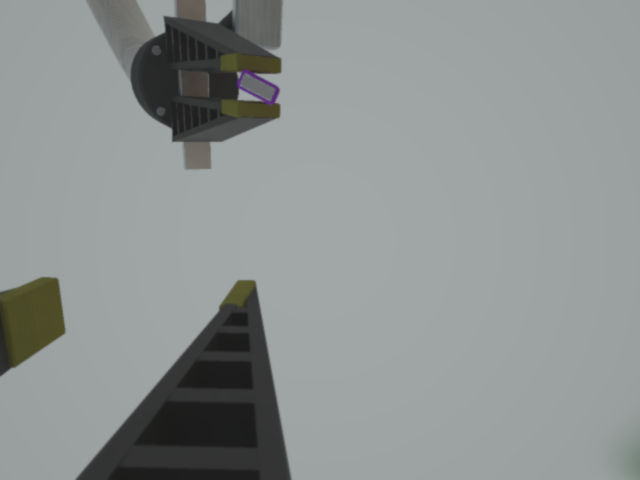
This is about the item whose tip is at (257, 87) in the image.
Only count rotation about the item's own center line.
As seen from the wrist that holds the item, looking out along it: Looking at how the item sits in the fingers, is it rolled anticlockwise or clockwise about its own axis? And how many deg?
Anticlockwise, 23°
